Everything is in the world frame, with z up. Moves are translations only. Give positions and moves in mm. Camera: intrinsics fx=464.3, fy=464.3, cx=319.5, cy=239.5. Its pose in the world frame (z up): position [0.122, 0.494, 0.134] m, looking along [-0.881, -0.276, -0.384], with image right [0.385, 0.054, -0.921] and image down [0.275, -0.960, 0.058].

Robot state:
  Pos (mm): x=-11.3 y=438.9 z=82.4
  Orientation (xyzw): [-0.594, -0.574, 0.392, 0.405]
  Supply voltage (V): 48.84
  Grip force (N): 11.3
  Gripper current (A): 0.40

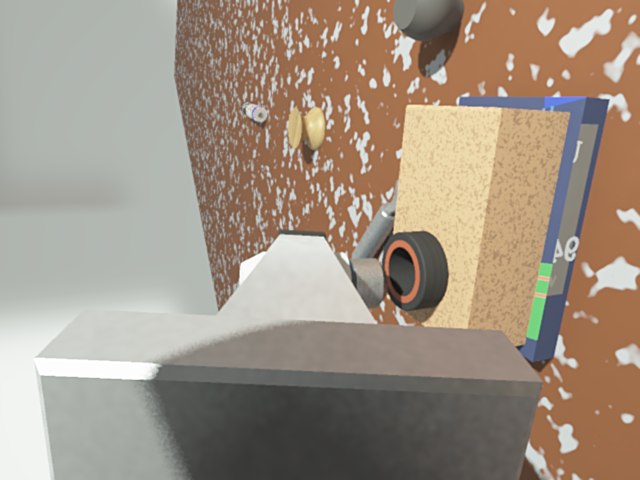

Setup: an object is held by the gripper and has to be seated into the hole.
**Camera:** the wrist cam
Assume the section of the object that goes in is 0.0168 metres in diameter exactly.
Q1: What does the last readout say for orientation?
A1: [-0.594, -0.574, 0.392, 0.405]

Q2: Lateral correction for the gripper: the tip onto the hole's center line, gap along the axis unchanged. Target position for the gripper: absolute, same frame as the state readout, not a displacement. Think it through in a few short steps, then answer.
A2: Now at x=-11.3 y=438.9 z=82.4
Move by x=-1.0 y=3.1 z=0.0
x: -11.3 - 1.0 = -12.3
y: 438.9 + 3.1 = 442.0
z: 82.4 + 0.0 = 82.4
Answer: x=-12.3 y=442.0 z=82.4
